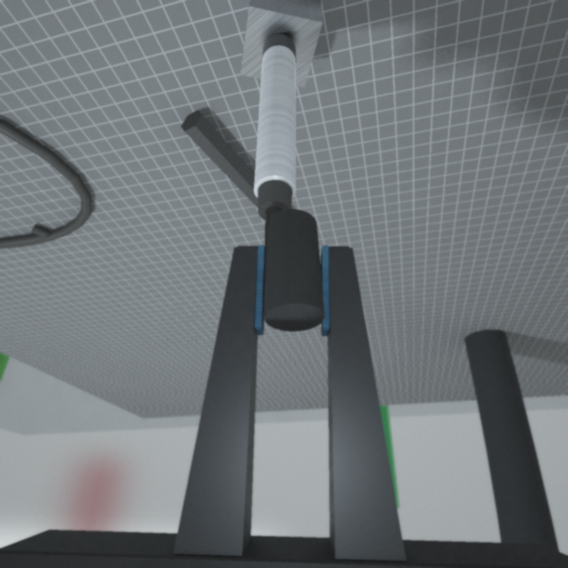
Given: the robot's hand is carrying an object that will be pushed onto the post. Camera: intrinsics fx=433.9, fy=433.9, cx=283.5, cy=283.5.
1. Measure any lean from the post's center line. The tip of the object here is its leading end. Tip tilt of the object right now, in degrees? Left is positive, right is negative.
+2°

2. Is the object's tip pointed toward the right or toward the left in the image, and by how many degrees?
Toward the left, 2°

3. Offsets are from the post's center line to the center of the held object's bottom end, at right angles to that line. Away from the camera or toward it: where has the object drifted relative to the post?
Toward it

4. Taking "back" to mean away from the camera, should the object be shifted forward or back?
back

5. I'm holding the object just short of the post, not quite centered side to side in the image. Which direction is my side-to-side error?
Rightward.

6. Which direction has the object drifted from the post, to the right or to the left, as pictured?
It has drifted to the right.

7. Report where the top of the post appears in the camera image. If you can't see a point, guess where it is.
(274, 226)

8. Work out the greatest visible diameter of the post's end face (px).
11

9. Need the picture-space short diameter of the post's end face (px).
7

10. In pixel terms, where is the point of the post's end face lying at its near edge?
(273, 222)

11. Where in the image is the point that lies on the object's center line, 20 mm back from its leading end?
(293, 282)

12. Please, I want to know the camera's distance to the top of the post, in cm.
13.2 cm

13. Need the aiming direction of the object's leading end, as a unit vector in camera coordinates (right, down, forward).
[-0.02, -0.85, 0.53]

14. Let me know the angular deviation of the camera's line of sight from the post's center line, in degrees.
52

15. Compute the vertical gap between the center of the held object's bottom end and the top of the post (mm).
0.5

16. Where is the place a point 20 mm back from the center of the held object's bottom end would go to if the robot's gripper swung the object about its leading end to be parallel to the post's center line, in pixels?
(290, 283)

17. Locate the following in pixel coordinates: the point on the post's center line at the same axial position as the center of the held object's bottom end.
(273, 227)

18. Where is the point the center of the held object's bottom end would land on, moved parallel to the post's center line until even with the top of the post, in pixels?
(290, 224)
